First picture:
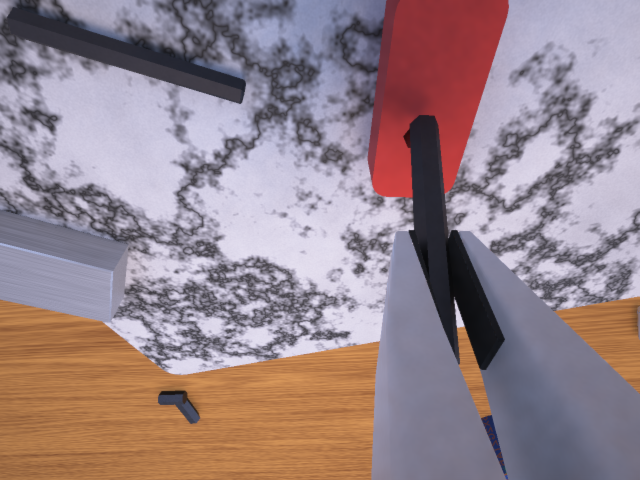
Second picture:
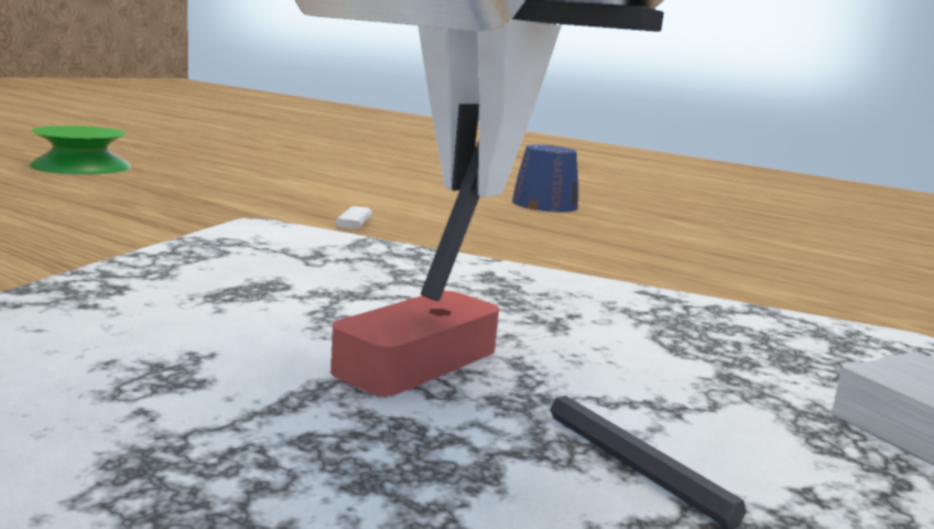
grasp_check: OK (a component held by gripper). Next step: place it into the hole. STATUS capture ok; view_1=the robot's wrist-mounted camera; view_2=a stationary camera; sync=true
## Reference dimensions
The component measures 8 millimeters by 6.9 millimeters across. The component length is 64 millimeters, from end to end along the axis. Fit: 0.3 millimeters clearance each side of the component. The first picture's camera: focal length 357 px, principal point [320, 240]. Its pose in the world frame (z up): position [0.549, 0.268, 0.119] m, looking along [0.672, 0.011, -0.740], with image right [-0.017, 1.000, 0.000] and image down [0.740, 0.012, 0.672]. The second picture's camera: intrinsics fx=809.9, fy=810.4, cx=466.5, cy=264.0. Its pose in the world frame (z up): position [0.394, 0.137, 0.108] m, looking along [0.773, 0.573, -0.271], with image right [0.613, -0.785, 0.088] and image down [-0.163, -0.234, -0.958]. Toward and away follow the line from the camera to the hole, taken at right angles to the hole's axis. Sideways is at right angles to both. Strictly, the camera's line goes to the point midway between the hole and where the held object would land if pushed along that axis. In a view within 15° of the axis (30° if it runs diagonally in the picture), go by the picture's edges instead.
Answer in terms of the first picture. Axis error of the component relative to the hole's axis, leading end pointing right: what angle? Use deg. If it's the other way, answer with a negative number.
15
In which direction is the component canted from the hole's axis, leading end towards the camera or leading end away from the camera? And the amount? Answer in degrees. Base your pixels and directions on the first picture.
towards, 15°
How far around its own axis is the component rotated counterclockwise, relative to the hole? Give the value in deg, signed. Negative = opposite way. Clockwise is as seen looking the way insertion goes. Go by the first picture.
1
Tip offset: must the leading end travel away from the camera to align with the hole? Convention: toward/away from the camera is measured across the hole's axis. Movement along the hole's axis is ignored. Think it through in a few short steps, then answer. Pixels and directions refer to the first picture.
The first picture: leading end at [423, 123], hole at [417, 136]
The second picture: leading end at [429, 298], hole at [439, 312]
Let g be the gap along the axis, d the offset away from the first picture's camera, and s the offset to the right in the first picture
s ≈ 3.2 mm
In the first picture it looks -2.5 mm out along the axis: 0.5 g + 0.87 d - 0.02 s = -2.5
In the second picture it looks 4.3 mm out along the axis: 0.94 g + 0.33 d + 0.03 s = 4.3
Solving: g = 6.8 mm, d = -6.7 mm
Answer: yes
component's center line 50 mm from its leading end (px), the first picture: [435, 294]
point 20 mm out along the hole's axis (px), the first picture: [432, 171]
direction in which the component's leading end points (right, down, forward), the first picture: [0.08, -0.89, 0.45]
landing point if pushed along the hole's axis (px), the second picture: [428, 317]
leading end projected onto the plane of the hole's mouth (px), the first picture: [418, 113]
